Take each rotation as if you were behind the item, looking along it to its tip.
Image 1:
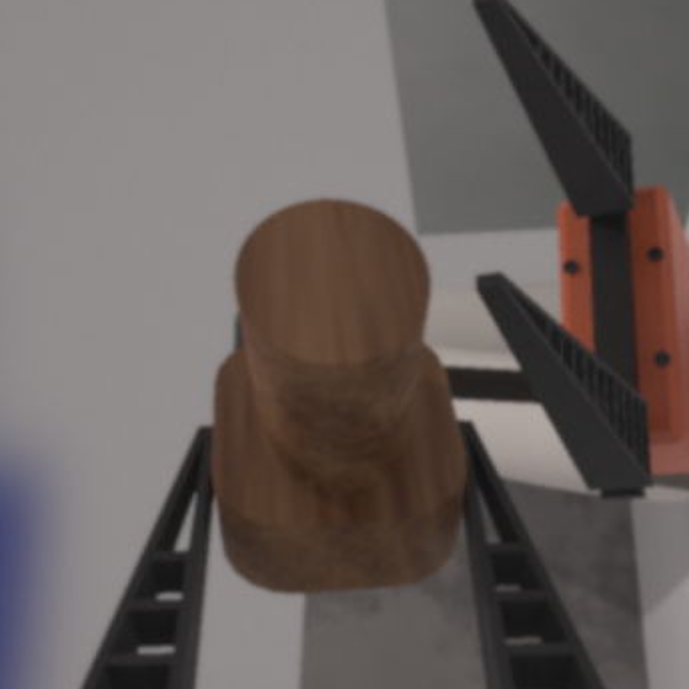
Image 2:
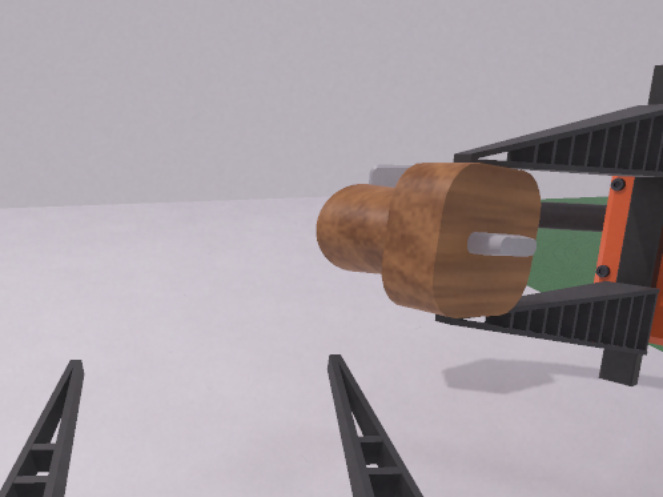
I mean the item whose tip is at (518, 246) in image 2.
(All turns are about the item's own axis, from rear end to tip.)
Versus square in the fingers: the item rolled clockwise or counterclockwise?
counterclockwise
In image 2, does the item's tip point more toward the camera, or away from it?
toward
